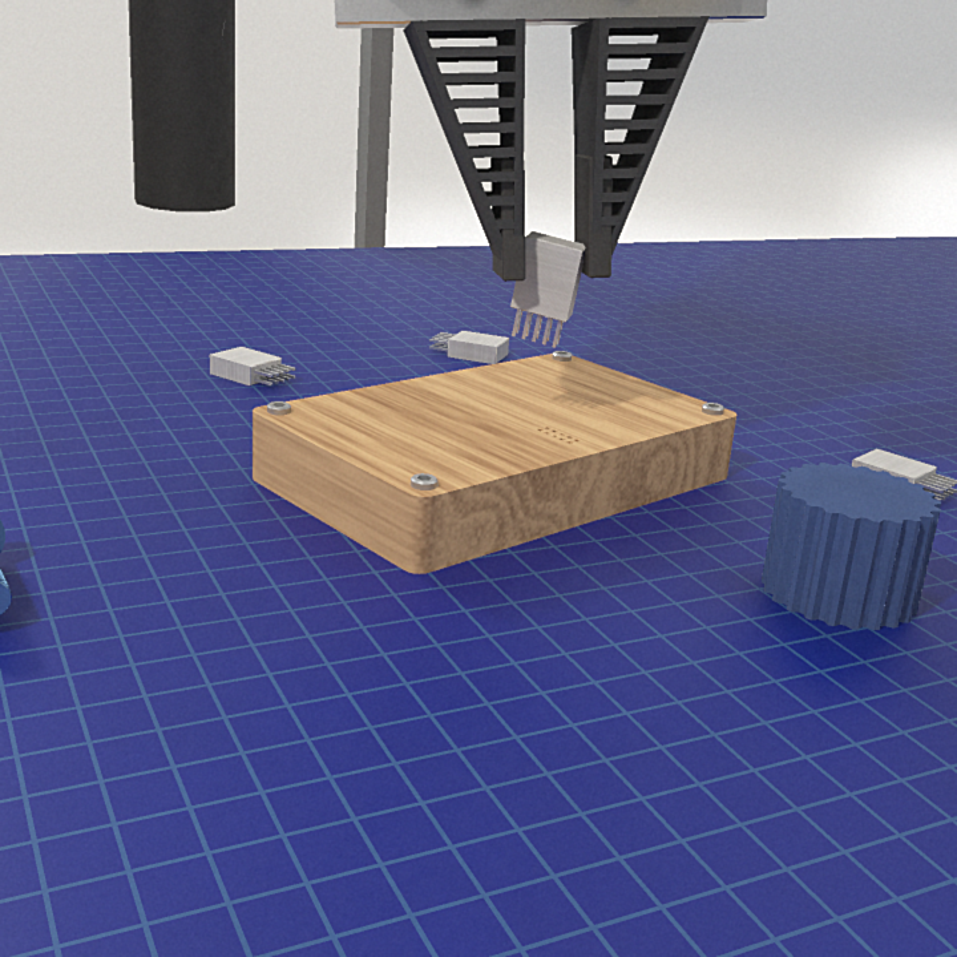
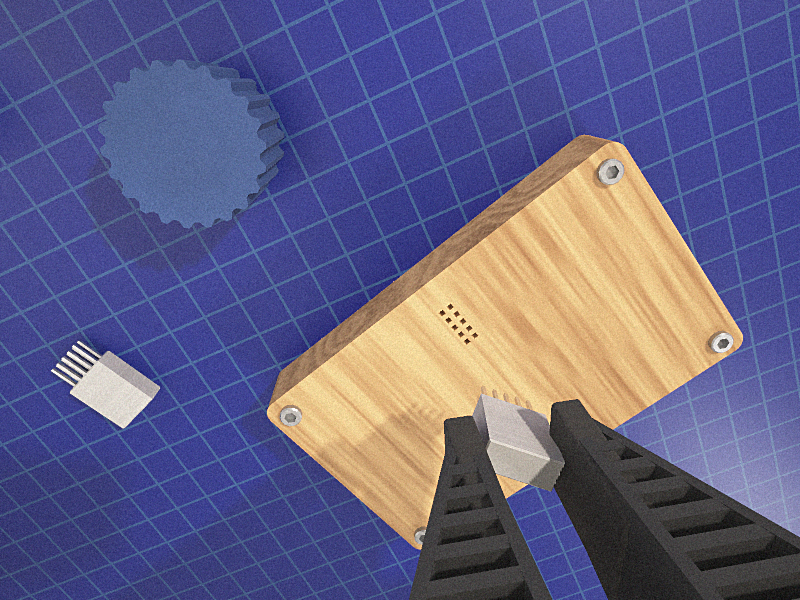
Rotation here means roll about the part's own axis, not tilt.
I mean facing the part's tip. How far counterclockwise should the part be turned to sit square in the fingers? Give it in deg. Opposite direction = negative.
-24

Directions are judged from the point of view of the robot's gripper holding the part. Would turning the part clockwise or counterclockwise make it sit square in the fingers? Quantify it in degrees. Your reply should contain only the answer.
counterclockwise, 24 degrees

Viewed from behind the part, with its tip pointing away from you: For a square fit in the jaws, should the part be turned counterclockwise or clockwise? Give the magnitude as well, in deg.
counterclockwise, 24 degrees

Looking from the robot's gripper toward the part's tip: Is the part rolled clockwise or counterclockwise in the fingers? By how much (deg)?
clockwise, 24 degrees
